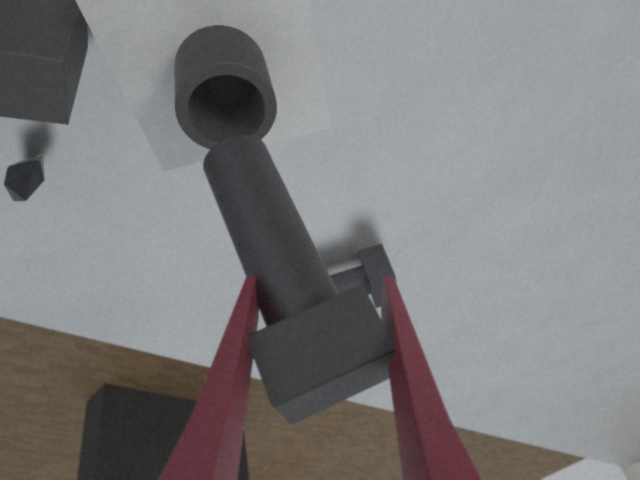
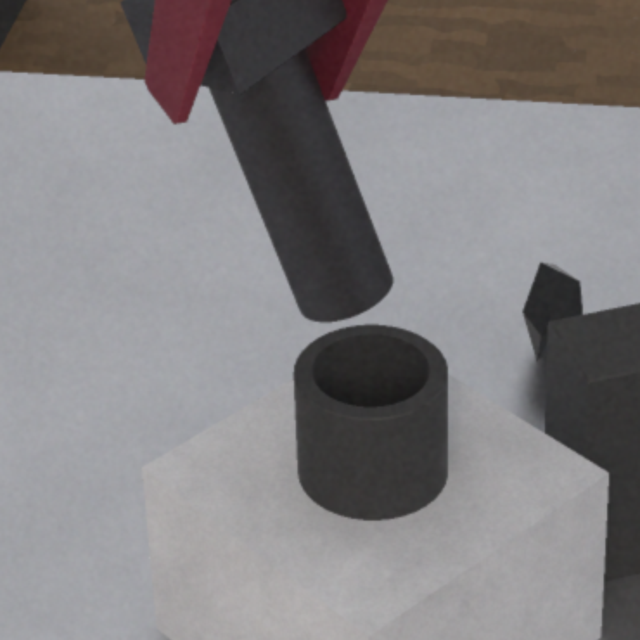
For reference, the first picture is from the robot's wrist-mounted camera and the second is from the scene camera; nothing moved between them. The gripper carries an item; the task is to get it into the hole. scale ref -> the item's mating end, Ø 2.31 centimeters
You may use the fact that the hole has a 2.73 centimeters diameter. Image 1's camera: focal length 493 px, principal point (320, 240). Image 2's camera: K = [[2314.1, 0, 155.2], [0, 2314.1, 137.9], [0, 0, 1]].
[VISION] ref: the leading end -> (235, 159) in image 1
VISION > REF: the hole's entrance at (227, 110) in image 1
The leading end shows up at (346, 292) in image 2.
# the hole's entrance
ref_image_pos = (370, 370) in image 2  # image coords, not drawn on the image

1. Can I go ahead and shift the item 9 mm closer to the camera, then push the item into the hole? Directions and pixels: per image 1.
Not yet. Swing the item's tail end 12 deg left and 13 deg closer to the camera, pivoting on its leading end. Then make that move, and guide it straight in.
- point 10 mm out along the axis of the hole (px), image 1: (229, 126)
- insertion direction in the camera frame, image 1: [-0.21, -0.70, 0.68]
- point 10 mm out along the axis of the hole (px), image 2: (369, 335)
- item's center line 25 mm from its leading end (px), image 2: (310, 203)
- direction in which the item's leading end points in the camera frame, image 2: [0.36, 0.84, 0.42]
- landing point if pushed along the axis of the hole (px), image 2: (347, 350)
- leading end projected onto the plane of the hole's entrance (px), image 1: (231, 132)
